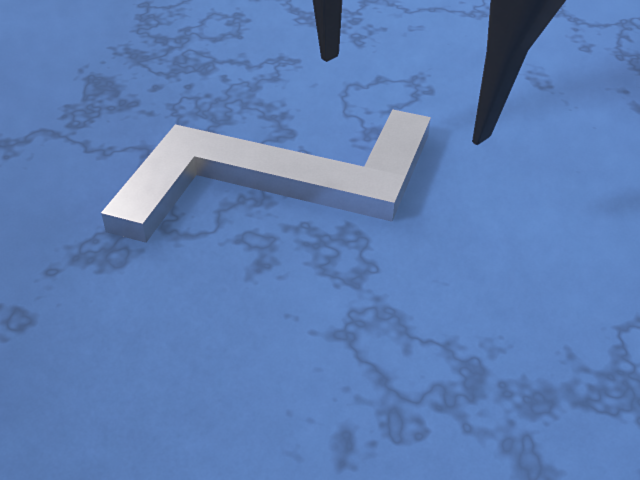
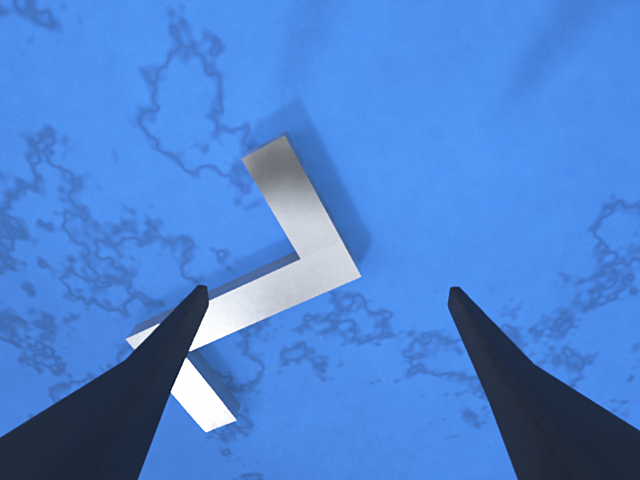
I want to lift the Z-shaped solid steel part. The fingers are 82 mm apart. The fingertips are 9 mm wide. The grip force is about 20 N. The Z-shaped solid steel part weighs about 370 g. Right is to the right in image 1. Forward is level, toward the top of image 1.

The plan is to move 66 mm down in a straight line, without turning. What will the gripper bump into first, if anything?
The table
